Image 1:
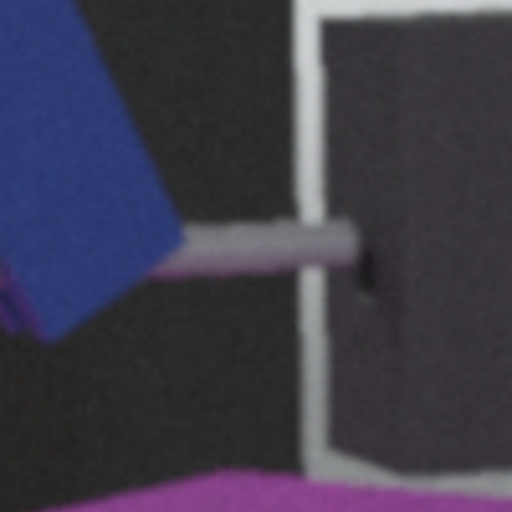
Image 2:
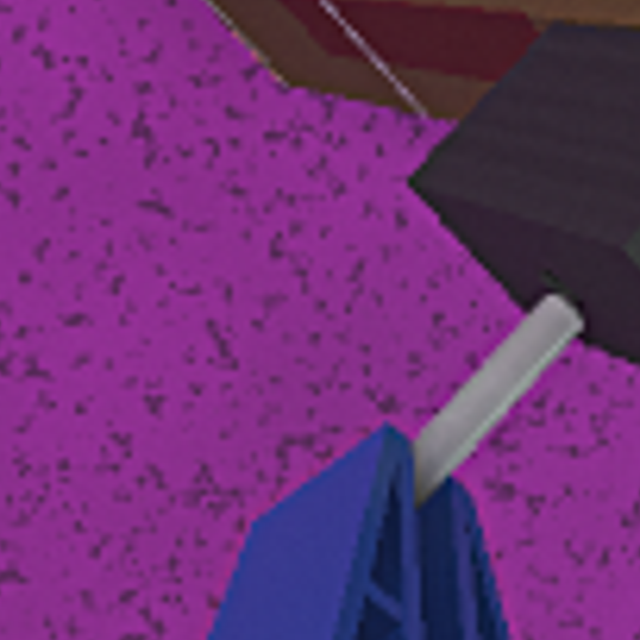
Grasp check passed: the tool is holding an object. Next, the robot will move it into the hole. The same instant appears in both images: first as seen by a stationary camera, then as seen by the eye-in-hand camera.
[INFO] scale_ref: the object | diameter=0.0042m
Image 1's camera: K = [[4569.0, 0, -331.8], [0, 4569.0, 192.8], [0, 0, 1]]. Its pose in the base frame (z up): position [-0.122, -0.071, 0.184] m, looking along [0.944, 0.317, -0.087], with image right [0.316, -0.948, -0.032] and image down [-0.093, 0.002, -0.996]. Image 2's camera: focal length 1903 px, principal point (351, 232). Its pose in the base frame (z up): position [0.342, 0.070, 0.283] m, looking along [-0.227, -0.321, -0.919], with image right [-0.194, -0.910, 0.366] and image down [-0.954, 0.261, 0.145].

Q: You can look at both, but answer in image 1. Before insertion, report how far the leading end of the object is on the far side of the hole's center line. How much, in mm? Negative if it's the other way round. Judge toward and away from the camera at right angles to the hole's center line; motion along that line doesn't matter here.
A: -0.6
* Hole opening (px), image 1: (363, 273)
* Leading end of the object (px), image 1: (353, 242)
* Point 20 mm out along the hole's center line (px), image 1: (157, 284)
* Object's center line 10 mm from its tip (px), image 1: (250, 248)
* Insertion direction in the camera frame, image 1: [0.97, -0.05, 0.22]
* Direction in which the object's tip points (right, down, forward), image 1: [0.97, -0.05, 0.22]
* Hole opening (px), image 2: (560, 289)
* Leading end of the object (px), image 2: (569, 305)
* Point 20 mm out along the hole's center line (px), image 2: (406, 458)
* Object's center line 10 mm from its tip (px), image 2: (492, 391)
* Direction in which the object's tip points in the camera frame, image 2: [0.68, -0.72, 0.16]
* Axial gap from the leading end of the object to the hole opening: 1.0 mm
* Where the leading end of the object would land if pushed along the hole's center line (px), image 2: (577, 296)
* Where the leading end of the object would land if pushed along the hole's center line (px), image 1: (364, 242)
